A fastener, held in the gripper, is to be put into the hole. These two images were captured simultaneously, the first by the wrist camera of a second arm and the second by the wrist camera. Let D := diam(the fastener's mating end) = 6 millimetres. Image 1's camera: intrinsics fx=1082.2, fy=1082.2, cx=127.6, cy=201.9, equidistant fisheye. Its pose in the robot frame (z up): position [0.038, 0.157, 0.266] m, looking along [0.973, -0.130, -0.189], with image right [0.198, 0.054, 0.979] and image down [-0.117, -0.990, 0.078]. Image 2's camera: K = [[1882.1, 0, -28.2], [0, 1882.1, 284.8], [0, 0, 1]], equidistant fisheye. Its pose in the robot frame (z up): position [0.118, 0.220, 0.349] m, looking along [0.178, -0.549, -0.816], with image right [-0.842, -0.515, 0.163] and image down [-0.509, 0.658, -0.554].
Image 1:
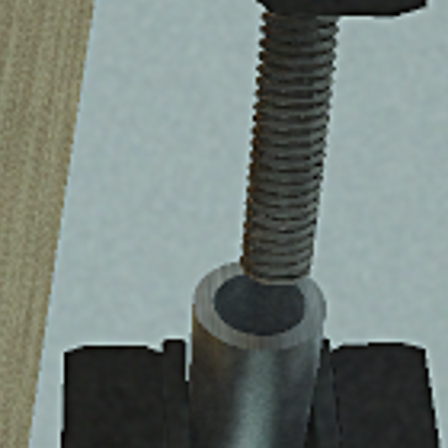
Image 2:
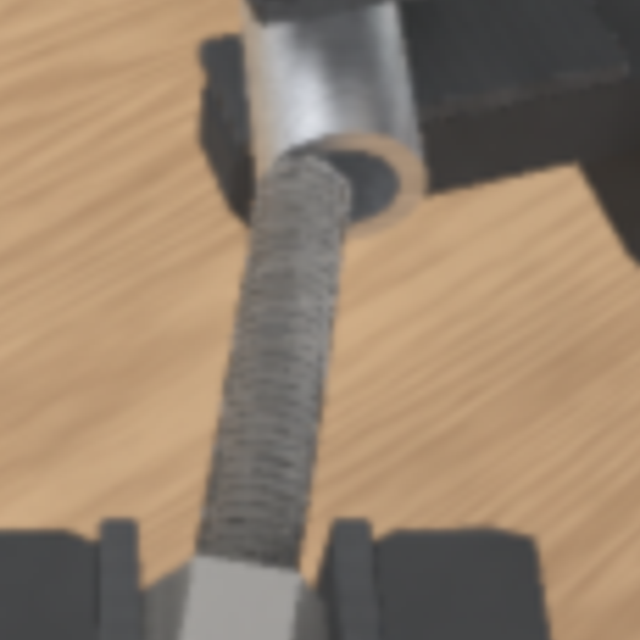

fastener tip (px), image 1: (275, 269)
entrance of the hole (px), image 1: (260, 303)
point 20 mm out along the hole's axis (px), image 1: (281, 87)
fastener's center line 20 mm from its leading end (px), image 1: (299, 32)
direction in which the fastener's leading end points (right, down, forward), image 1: [-0.03, 0.90, 0.43]
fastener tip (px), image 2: (304, 188)
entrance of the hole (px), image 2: (342, 188)
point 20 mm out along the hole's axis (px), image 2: (375, 455)
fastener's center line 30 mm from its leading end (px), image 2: (240, 602)
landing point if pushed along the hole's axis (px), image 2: (302, 174)
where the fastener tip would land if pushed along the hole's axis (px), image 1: (274, 280)

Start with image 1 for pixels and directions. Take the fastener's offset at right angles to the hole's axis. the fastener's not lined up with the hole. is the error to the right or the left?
to the right

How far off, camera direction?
2.9 mm too far from the camera.

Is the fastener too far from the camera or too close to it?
Too far from the camera, by 2.9 mm.

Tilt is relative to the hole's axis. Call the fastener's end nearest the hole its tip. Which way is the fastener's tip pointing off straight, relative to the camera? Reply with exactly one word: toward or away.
toward
